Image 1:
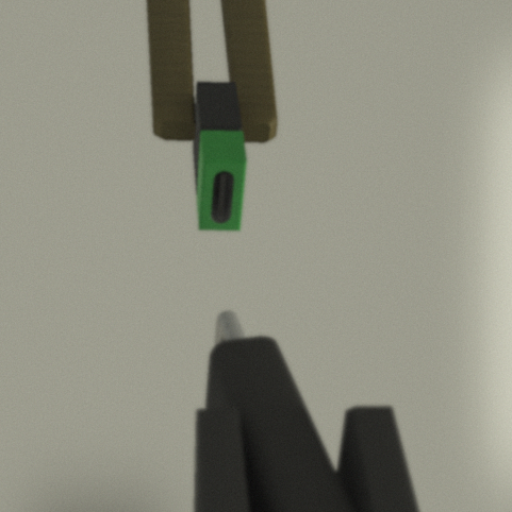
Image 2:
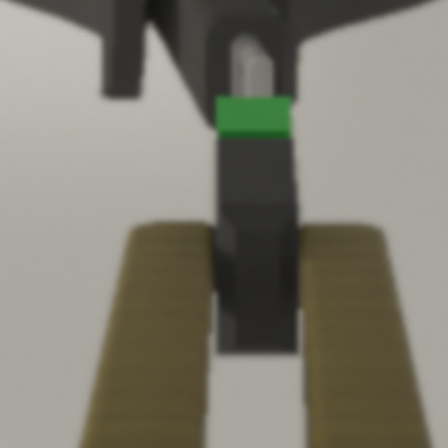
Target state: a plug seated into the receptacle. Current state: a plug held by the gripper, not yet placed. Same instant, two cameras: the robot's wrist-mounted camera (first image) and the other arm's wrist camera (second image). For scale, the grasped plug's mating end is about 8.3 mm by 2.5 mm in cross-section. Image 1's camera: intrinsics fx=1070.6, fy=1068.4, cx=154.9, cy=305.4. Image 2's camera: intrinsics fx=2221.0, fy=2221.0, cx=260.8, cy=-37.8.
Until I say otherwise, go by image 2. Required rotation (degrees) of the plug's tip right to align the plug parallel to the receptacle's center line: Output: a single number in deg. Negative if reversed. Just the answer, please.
-11

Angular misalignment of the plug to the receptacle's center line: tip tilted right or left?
Right

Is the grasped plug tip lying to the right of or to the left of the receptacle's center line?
Right

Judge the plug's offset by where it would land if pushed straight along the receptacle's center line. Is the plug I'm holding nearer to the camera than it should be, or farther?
It's farther than it should be.

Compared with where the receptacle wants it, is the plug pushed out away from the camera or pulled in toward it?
Pushed out

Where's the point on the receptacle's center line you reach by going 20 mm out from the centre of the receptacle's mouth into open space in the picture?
(249, 82)

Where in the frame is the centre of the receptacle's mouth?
(252, 164)

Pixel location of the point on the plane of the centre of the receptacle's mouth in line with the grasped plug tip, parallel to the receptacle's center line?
(265, 204)

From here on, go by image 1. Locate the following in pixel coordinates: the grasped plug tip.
(224, 335)

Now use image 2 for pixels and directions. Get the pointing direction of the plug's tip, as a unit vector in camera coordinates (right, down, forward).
[0.21, 0.28, -0.94]

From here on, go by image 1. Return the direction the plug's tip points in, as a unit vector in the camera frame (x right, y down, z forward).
[-0.21, -0.62, 0.76]

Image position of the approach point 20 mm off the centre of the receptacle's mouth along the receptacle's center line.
(232, 288)

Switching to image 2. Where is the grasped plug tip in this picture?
(260, 99)

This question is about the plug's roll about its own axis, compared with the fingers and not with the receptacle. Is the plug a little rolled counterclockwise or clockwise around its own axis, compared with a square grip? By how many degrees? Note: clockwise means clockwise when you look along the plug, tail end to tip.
2° clockwise

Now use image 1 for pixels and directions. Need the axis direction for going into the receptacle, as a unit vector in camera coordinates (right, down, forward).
[-0.01, -0.64, 0.77]

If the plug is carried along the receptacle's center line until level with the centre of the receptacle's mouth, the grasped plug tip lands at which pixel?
(213, 218)

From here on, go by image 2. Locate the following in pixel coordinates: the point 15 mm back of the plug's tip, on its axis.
(227, 47)

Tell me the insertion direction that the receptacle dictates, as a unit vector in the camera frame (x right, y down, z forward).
[0.02, 0.28, -0.96]

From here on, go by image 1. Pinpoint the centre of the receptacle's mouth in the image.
(222, 197)

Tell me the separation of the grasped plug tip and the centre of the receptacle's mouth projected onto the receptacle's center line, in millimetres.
25.0

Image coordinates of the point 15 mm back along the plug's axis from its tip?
(259, 421)

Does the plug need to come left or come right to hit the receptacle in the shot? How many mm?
Right, 1.5 mm

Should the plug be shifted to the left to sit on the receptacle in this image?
No
